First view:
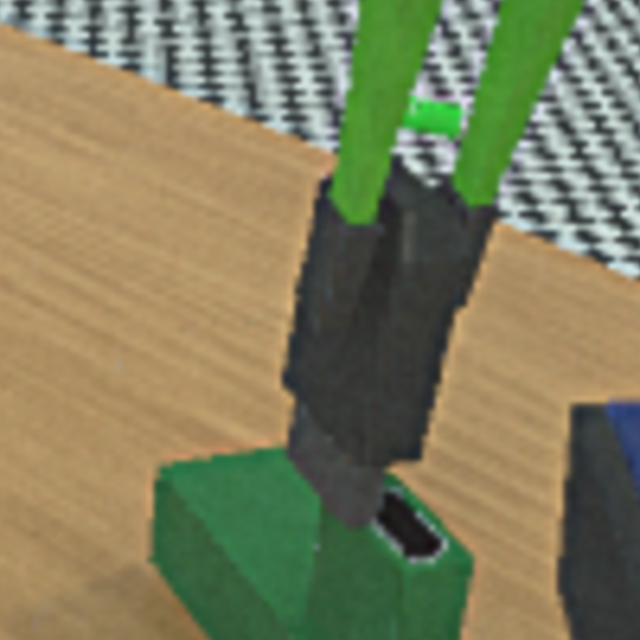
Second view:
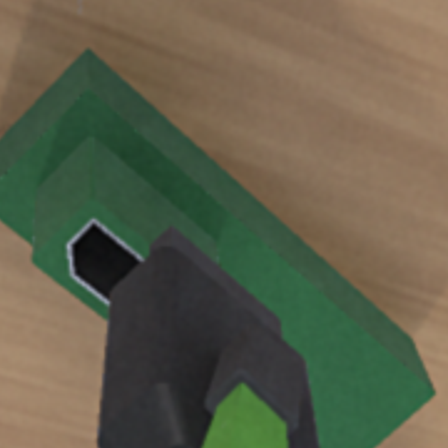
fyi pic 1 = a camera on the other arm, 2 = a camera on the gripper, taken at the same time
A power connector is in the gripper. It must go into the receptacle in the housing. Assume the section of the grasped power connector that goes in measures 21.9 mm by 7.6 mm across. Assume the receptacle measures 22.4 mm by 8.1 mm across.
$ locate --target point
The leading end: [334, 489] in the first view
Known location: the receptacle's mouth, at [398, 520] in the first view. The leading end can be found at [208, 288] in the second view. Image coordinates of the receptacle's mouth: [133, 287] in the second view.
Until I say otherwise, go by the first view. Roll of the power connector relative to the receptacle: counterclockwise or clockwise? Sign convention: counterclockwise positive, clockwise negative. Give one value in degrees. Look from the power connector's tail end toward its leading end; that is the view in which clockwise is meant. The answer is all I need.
0
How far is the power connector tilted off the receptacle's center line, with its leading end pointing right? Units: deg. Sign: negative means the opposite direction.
-4
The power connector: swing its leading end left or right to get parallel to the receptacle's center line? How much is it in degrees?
right, 4°
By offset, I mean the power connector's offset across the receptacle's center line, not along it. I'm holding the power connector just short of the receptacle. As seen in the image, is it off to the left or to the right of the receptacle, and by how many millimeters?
To the left, 10.7 mm
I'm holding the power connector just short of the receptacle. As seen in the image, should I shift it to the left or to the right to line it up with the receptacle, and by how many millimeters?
To the right, 10.7 mm
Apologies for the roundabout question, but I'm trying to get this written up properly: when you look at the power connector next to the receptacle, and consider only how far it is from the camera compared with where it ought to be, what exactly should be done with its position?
Move it closer to the camera
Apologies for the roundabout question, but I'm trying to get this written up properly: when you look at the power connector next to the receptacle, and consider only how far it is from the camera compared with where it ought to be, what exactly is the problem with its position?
It's too far from the camera
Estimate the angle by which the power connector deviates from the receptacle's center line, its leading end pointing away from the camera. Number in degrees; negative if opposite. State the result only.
0
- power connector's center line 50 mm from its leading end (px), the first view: [395, 204]
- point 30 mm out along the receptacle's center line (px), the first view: [424, 353]
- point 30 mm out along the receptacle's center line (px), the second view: [141, 394]
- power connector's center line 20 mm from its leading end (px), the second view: [211, 358]
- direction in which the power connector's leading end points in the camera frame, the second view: [-0.12, -0.51, 0.85]
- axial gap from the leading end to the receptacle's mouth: 3.1 mm
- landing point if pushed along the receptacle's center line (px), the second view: [207, 279]
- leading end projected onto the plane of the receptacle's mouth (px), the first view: [332, 505]
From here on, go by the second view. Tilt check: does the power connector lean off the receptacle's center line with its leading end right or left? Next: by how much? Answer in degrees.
right, 4°
